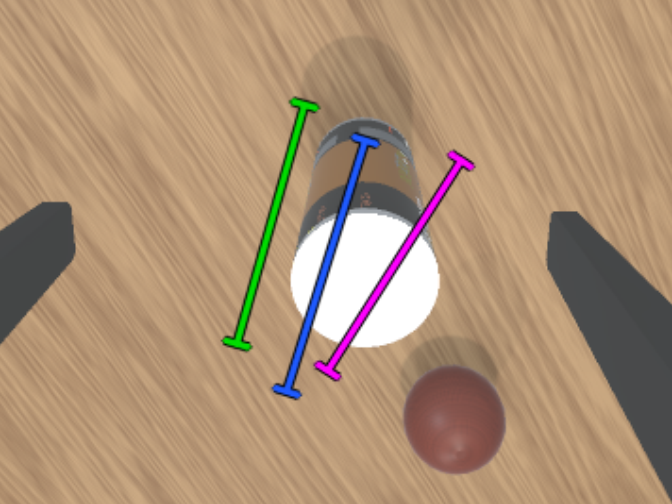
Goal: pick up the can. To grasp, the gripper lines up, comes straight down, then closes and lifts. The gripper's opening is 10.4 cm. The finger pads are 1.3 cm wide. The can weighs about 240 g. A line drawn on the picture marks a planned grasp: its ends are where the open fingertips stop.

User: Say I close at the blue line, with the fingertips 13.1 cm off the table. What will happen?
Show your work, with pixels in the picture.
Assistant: Open fingertips: (286, 391) and (365, 140)
Way in: clear.
The fingers overlap it by 0.3 cm from their tips.
Width at the pads: 4.9 cm
Once gripped, the pads press on it about 15° from head-on.
Weight: about 240 g
Center of mass: (364, 211), 1.4 cm horizontally from the middle of where it's gripped
The pads can hold that.
Answer: It's held firmly, and lifts cleanly.
